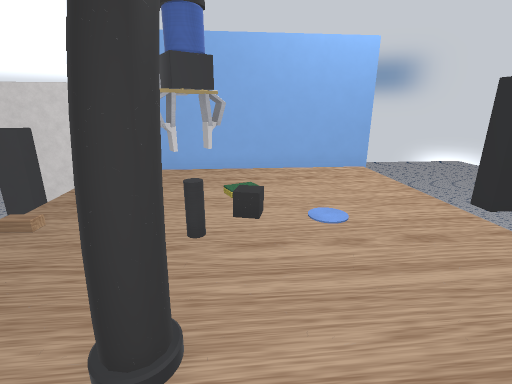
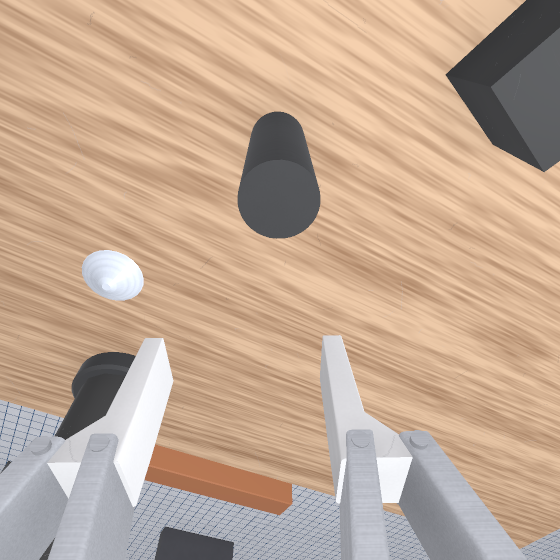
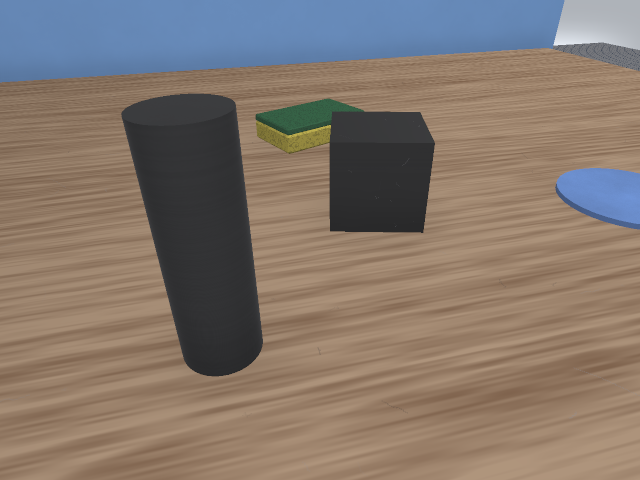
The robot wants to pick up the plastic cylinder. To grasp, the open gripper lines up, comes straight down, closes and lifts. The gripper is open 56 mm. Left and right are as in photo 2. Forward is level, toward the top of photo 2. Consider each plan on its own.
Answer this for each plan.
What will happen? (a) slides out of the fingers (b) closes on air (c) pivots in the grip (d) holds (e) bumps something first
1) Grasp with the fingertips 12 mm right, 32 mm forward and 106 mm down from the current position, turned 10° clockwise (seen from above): d
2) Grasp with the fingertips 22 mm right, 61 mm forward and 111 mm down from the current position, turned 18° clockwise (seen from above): a
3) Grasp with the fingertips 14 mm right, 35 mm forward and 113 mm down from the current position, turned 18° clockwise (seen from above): d
